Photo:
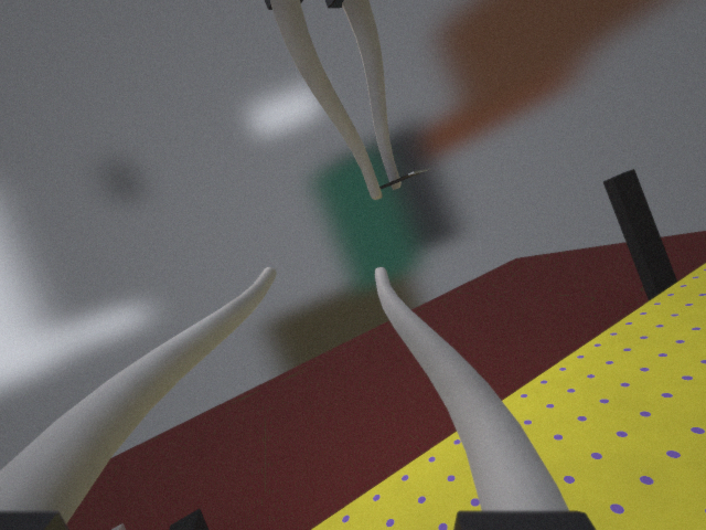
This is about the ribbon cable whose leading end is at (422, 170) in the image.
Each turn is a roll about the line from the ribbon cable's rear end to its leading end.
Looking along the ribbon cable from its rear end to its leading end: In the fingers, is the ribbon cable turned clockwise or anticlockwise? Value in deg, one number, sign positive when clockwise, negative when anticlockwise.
-10
